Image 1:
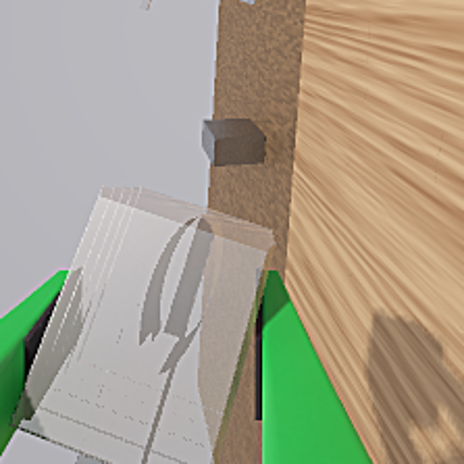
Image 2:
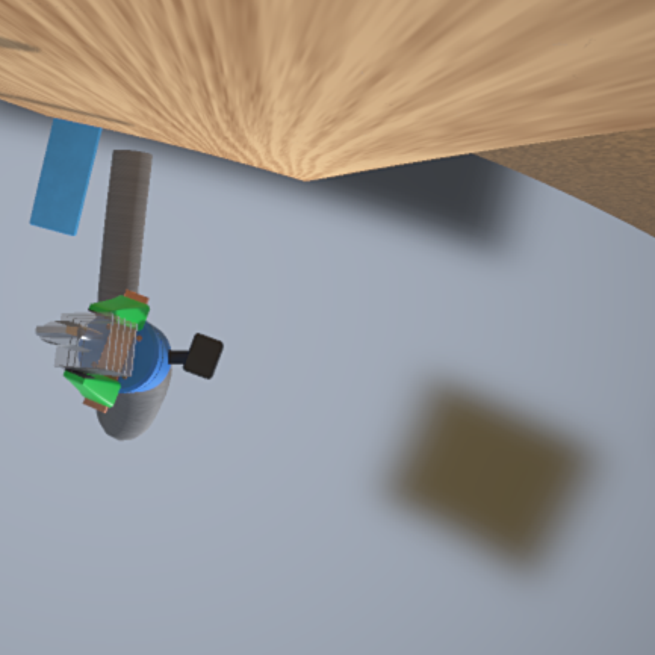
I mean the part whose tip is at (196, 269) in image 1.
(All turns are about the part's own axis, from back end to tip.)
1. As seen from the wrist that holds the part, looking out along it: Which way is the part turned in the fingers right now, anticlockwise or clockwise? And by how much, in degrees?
clockwise, 17 degrees
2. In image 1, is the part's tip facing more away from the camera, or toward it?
away
